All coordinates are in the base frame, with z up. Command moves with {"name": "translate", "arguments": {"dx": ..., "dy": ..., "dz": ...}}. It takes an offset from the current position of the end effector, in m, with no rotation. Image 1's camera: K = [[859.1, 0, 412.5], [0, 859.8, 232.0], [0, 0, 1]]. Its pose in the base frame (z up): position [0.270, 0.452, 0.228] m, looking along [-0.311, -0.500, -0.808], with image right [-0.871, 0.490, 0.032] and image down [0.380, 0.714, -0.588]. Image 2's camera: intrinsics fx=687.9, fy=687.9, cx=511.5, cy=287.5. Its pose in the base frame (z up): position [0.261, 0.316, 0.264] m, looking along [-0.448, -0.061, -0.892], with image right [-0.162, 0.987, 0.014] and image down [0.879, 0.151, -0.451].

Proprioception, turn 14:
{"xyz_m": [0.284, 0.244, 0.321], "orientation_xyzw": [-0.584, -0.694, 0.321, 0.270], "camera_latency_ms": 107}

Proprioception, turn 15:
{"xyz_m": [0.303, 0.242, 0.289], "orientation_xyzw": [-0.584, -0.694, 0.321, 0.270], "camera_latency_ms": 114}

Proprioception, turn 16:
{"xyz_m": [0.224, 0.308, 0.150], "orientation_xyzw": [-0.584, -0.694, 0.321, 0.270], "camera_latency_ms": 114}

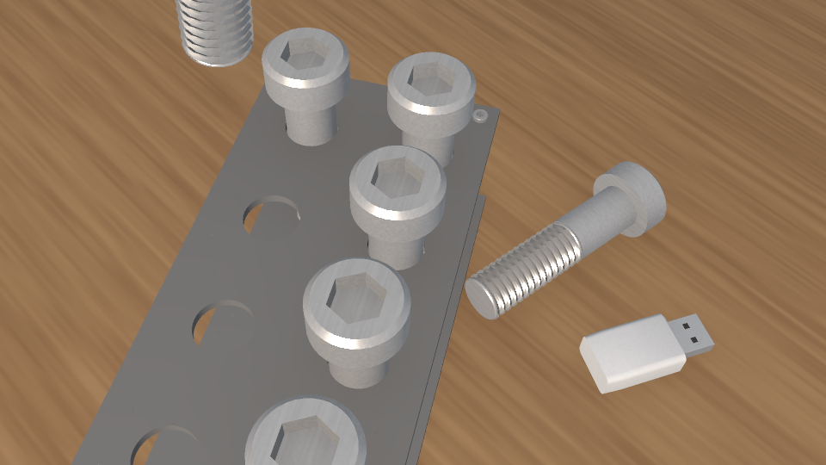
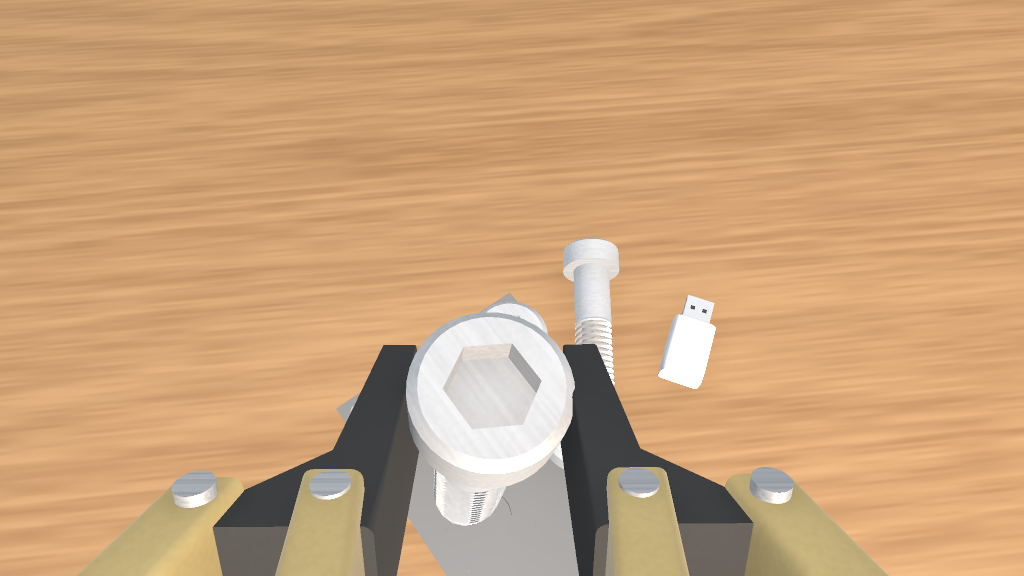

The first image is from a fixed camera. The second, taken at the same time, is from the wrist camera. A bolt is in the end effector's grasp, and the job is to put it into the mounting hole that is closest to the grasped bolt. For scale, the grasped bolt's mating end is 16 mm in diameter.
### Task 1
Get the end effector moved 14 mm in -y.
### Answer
{"name": "translate", "arguments": {"dx": 0.000, "dy": -0.014, "dz": 0.000}}

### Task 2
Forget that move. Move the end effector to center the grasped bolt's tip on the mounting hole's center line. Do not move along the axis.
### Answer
{"name": "translate", "arguments": {"dx": -0.005, "dy": 0.003, "dz": 0.000}}

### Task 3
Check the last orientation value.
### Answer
[-0.584, -0.694, 0.321, 0.270]
